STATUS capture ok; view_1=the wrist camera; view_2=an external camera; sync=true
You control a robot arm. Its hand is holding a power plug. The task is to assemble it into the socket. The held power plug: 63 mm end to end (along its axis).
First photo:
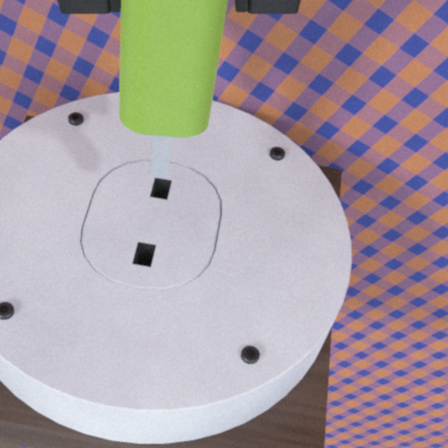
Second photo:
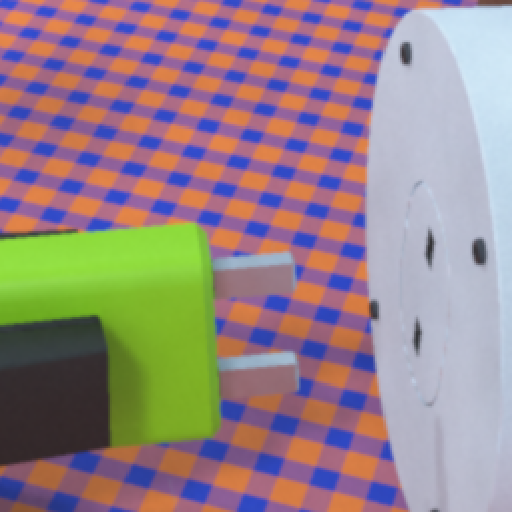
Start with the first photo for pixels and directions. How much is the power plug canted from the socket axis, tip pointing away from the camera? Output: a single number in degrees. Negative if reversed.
-4
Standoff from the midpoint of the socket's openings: 23.4 mm
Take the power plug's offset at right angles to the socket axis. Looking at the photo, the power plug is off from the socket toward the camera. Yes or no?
No
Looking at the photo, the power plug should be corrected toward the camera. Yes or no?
Yes
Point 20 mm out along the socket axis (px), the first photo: [154, 164]
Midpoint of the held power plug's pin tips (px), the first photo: [160, 136]
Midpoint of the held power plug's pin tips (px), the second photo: [296, 322]
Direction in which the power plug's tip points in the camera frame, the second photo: [0.99, -0.08, 0.07]
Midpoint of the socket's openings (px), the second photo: [423, 293]
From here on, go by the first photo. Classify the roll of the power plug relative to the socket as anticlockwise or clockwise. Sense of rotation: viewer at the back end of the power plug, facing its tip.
Anticlockwise
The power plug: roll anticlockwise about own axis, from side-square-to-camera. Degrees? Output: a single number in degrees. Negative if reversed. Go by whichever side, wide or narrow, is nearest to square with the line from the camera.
2
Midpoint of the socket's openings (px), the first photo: [152, 220]
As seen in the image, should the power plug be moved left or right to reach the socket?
Left
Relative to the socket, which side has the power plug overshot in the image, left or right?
Right
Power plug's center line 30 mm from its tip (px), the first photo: [170, 13]
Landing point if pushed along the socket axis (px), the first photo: [157, 204]
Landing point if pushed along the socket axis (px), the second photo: [420, 315]
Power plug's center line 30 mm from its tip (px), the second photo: [134, 337]
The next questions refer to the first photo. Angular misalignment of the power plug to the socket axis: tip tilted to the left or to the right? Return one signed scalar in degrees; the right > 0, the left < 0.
-2
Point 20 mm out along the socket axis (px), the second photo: [316, 299]
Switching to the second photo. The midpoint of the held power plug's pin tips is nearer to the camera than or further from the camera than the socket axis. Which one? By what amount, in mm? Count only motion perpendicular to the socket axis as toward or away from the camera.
Further, 3.8 mm
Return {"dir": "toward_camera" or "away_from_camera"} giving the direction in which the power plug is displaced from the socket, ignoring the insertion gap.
{"dir": "away_from_camera"}
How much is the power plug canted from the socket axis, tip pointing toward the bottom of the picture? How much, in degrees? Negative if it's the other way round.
-2
